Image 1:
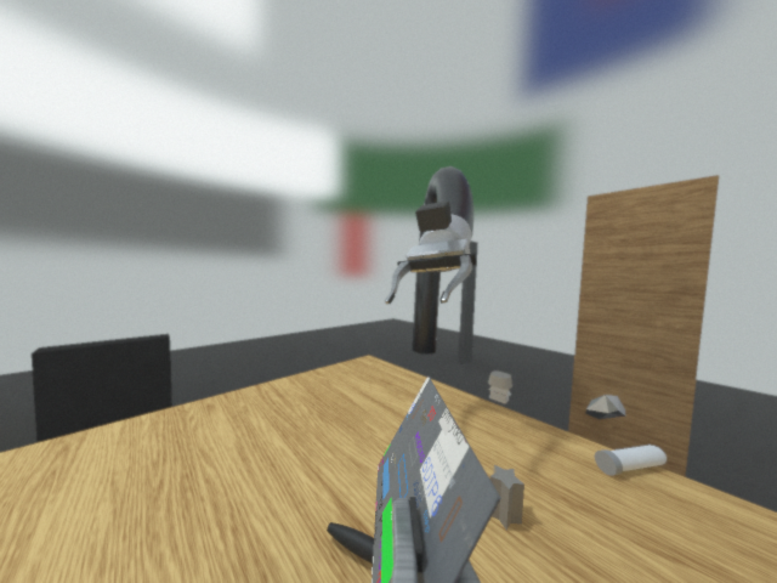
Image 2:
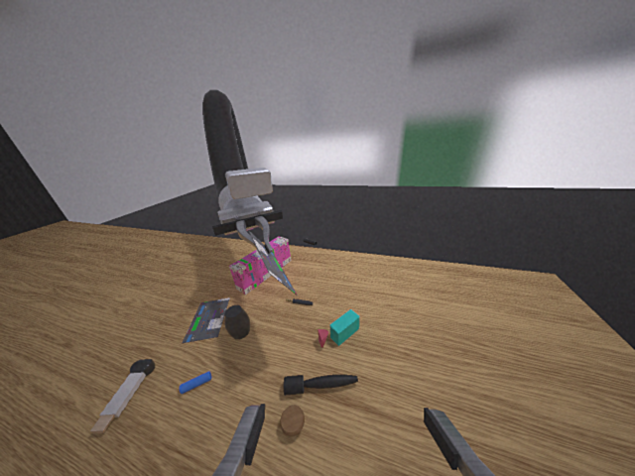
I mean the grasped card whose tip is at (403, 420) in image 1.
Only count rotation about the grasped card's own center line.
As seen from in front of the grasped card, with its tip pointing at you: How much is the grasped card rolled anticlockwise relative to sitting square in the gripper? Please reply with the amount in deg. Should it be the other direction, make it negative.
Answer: 29
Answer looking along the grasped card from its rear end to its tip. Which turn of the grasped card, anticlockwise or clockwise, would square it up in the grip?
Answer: anticlockwise
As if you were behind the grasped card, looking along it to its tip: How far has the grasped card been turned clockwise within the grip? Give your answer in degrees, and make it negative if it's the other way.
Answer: 29
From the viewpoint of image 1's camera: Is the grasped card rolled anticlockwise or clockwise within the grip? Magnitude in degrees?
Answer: clockwise, 29°
